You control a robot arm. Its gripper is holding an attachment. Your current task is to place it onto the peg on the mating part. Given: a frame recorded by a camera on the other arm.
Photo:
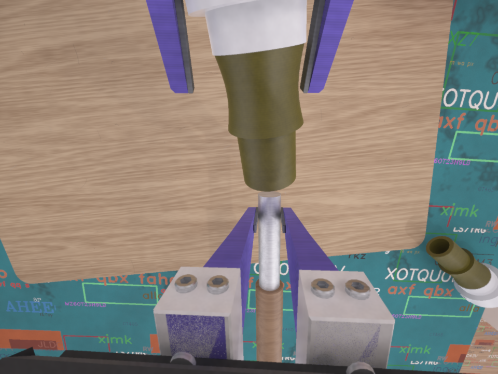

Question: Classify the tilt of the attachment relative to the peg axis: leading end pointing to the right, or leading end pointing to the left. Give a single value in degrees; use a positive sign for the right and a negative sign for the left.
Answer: 4

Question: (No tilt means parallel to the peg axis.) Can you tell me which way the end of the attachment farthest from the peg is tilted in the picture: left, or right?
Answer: Left

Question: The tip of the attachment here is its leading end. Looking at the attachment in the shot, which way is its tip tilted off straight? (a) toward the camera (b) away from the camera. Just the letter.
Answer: b

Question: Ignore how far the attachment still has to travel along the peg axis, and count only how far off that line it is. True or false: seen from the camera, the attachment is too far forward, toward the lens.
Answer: True

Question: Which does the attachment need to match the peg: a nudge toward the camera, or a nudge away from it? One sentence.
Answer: It needs a nudge away from the camera.

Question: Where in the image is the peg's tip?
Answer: [269, 194]

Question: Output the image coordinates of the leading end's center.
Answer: [269, 176]

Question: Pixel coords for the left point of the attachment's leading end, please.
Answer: [244, 178]

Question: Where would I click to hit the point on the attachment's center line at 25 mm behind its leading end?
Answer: [264, 119]

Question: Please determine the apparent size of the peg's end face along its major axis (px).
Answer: 23 px

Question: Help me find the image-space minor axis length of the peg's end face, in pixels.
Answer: 6 px

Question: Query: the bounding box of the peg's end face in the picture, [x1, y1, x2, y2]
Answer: [257, 190, 281, 197]

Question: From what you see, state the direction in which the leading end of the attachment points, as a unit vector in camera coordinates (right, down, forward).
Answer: [0.12, 0.82, 0.57]

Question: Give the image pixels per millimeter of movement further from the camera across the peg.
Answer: 0.4

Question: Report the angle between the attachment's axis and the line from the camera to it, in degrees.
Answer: 58°

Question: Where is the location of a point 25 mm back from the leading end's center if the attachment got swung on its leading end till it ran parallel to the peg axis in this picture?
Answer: [270, 115]

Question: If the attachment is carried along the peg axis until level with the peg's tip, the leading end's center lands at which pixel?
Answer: [269, 224]

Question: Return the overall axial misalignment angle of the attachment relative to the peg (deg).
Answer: 20°
